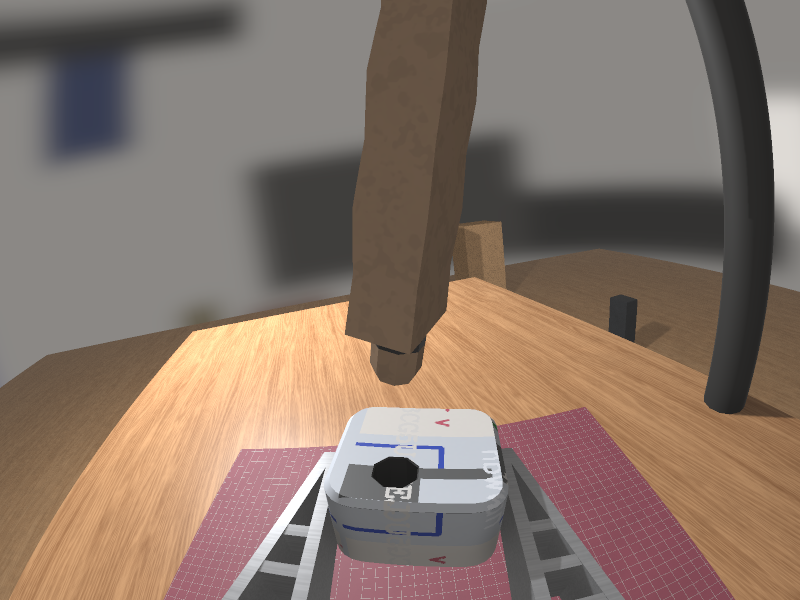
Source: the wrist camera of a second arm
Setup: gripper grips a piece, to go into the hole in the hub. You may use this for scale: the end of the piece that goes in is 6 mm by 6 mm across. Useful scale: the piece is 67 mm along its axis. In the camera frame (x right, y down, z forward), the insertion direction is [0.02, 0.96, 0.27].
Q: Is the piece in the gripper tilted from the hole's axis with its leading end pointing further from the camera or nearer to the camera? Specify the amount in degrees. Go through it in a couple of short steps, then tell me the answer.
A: If it were straight, the piece would be seen about 62° from end-on
It's seen about 56° from end-on
Its tail end leans 62 - 56 = 6° nearer to the camera, so its leading end points further from the camera
=> 6° further
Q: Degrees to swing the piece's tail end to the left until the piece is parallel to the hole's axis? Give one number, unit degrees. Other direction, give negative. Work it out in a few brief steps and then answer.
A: Leading end at (394, 374)
30 mm back along its center line: (424, 122)
If it were straight, that would be at (386, 124)
The difference has a component of 35.9 px to the right
At about 9.37 px/mm, that's 35.9 / 9.37 = 3.8 mm
Its tail end leans asin(3.8 / 30) = 7° that way, so its leading end points to the left
=> 7
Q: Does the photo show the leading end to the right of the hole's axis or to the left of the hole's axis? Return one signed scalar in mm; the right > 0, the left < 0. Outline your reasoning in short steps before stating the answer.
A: Leading end at (394, 374), hole at (395, 471)
Gap along the axis ≈ 18.3 mm
Pushed straight in, it lands at (399, 478)
Its miss has a component of 3.3 px to the right
Scale that way ≈ 6.55 px/mm
Offset = 3.3 / 6.55 = 0.5 mm
=> 0.5
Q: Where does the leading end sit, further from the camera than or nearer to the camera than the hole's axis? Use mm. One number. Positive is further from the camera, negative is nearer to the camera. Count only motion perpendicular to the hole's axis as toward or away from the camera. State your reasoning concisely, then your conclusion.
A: Leading end at (394, 374), hole at (395, 471)
Gap along the axis ≈ 18.3 mm
Pushed straight in, it lands at (399, 478)
Its miss has a component of 7.1 px nearer to the camera
Scale that way ≈ 4.36 px/mm
Offset = 7.1 / 4.36 = 1.6 mm
=> -1.6
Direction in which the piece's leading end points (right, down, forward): [-0.11, 0.93, 0.36]
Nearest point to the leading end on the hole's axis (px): (390, 369)
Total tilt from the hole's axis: 9°
